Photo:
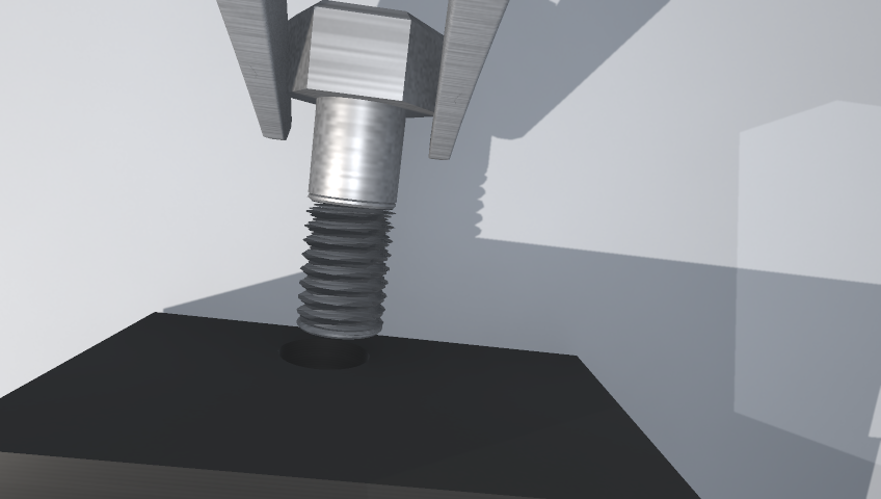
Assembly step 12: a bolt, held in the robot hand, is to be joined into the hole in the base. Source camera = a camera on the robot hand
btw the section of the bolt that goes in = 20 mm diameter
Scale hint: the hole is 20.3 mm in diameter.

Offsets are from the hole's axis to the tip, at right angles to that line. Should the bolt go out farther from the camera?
No

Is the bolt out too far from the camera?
Yes

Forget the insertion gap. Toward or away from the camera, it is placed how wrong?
Too far away from the camera

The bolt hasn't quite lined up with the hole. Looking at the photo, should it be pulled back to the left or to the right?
It should be pulled back to the left.

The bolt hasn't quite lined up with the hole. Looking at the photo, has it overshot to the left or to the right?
It has overshot to the right.

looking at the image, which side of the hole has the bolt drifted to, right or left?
right
